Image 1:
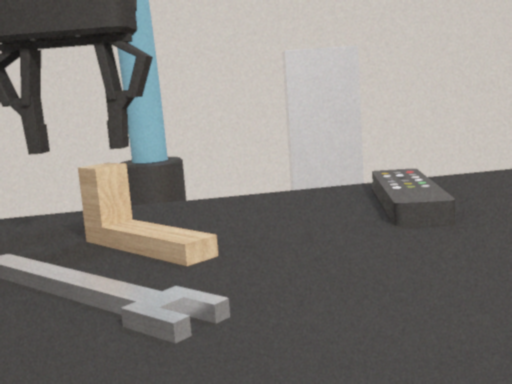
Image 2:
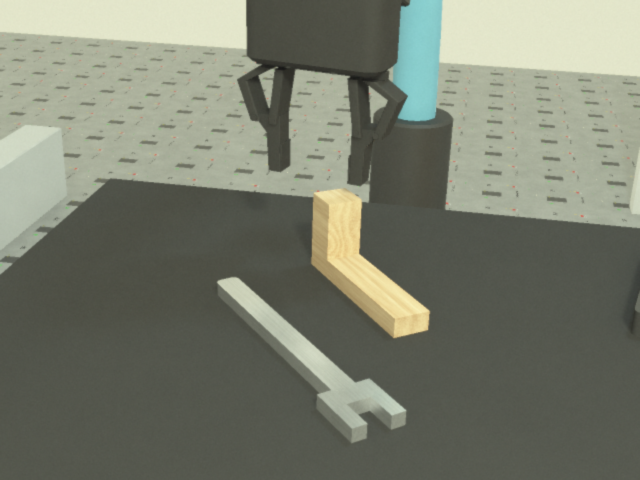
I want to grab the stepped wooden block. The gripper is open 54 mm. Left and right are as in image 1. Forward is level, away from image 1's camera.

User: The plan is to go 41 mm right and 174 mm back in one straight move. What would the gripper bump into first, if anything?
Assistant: Nothing
